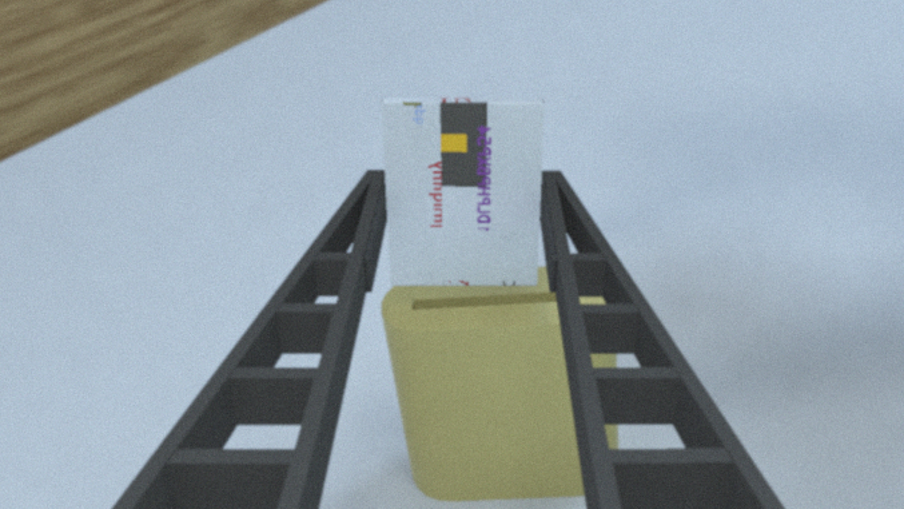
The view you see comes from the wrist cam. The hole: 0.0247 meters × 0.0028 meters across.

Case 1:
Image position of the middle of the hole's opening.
[486, 300]
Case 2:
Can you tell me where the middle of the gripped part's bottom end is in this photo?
[464, 282]
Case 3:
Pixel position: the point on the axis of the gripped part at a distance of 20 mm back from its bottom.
[463, 173]
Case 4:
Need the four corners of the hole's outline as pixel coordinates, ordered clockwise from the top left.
[413, 299], [560, 290], [561, 300], [412, 309]
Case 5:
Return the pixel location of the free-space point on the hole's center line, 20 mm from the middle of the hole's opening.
[474, 195]
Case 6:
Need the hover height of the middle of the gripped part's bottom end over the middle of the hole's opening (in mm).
3
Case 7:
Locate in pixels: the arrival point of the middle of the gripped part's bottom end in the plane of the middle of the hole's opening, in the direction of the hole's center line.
[466, 298]
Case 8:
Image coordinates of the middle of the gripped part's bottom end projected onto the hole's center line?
[484, 284]
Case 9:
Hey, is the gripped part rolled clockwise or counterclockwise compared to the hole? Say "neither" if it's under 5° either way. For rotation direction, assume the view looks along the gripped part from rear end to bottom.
neither
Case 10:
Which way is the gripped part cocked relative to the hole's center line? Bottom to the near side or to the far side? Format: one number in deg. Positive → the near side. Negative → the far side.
1.8
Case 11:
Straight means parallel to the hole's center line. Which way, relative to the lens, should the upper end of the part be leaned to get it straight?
Toward the lens
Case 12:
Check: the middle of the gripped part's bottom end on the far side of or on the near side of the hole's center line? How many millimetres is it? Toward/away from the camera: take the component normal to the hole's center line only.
1 mm to the far side
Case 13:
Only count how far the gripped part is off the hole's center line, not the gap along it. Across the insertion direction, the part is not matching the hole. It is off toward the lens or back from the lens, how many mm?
Back from the lens, 1 mm.
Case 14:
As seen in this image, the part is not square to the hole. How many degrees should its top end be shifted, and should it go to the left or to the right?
5.9 degrees, to the left
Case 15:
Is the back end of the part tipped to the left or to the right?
right
